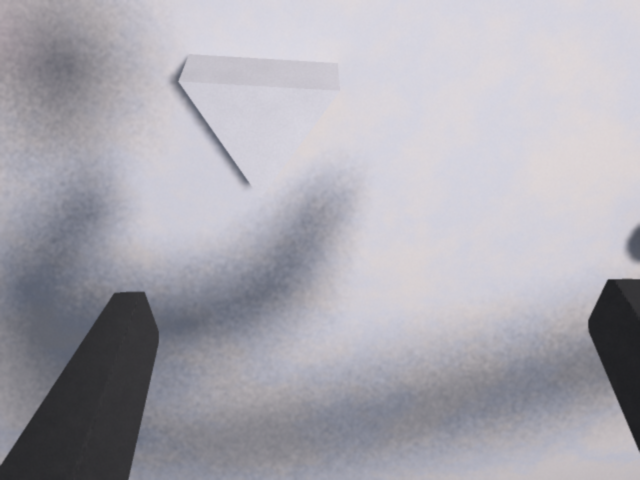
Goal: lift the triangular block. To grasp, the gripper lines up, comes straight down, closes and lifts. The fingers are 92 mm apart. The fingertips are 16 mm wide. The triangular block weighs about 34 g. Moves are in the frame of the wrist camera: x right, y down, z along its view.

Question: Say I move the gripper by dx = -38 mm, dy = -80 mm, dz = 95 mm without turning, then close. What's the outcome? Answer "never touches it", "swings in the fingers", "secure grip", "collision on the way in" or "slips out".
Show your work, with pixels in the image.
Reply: Open fingertips: (130, 69) and (371, 62)
Their height above the table: 13 mm
Way in: clear.
The fingers overlap it by 11 mm from their tips.
Width at the pads: 59 mm
Once gripped, the pads press on it head-on.
Weight: about 34 g
Center of mass: (262, 112), 17 mm horizontally from the middle of where it's gripped
The pads can hold that.
Answer: secure grip
